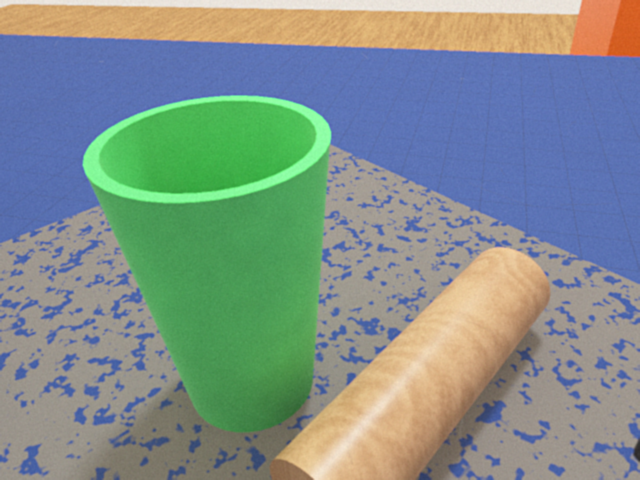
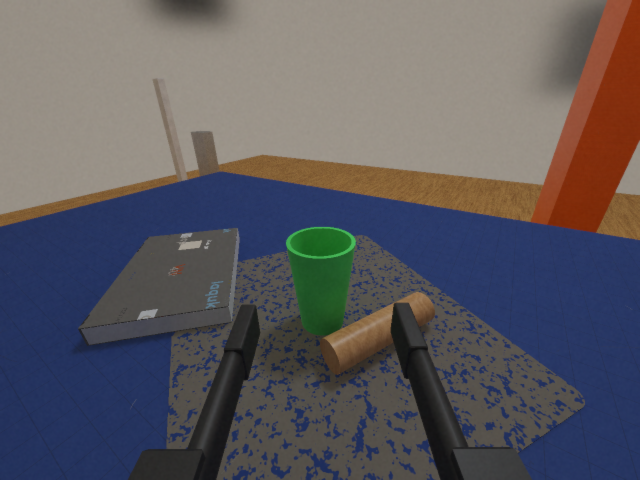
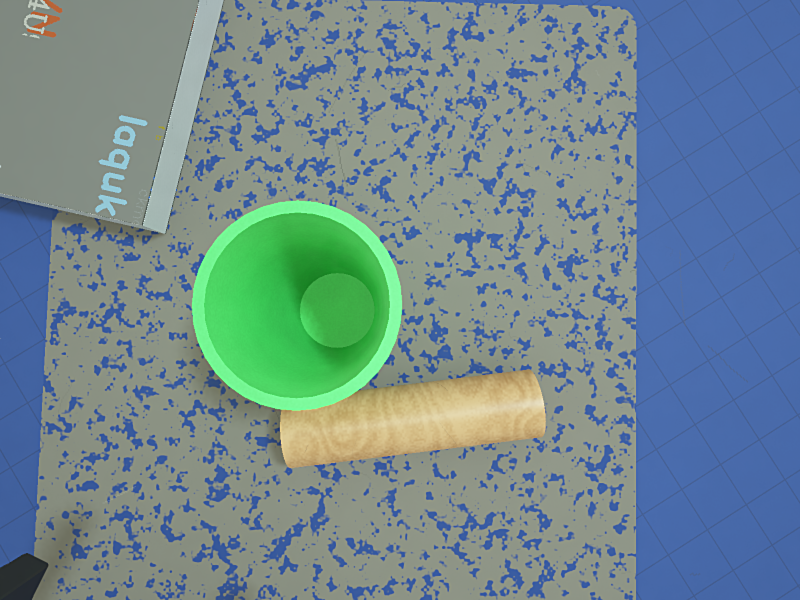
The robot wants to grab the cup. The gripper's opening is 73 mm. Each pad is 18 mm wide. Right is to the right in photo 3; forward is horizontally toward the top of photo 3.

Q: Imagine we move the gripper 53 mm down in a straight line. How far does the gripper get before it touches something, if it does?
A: All the way
